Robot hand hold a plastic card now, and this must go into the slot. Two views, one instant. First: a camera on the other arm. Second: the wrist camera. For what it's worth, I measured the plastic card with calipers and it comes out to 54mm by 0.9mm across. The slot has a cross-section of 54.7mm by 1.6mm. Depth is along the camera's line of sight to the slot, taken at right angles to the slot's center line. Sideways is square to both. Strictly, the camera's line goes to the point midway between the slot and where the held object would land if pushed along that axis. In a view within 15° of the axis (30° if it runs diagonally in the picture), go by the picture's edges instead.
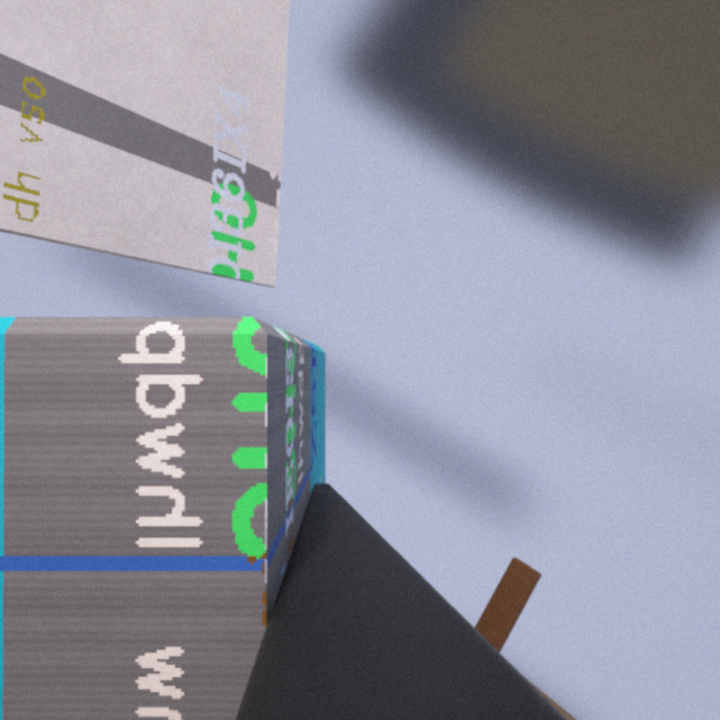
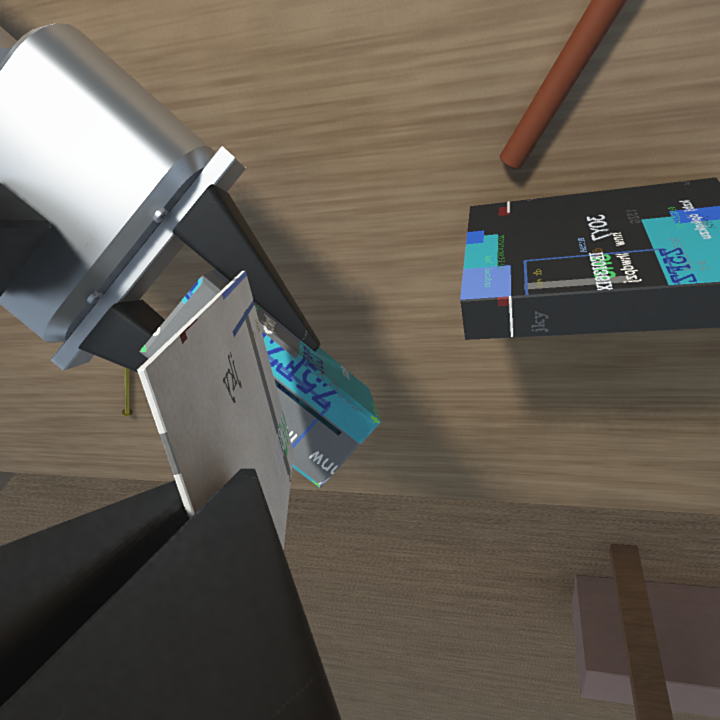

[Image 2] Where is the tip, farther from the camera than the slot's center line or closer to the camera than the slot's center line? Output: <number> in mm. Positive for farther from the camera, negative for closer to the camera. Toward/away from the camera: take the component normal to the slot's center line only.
-6.7
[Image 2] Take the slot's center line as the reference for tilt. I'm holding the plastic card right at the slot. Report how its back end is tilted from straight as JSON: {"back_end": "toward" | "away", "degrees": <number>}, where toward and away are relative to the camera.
{"back_end": "away", "degrees": 2.7}
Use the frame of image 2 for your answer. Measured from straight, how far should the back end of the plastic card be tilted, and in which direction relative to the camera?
2.7°, toward the camera
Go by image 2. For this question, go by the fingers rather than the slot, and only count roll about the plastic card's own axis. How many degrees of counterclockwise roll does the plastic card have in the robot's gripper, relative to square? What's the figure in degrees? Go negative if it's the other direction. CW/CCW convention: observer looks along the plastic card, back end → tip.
11.2
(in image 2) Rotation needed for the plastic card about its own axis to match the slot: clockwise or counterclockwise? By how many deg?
Counterclockwise, 36.6°
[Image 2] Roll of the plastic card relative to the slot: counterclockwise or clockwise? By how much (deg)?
Clockwise, 36.6°
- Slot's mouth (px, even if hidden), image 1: [176, 337]
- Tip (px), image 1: [124, 256]
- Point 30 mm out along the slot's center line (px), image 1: [177, 122]
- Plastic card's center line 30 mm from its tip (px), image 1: [137, 30]
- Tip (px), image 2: [269, 366]
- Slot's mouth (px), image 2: [271, 379]
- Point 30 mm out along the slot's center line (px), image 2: [263, 413]
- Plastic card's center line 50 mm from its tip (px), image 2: [245, 444]
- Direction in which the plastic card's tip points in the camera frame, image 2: [-0.07, -0.29, 0.96]
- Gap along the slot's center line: 10.3 mm
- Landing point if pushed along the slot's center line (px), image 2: [271, 357]
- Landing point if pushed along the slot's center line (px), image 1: [124, 335]
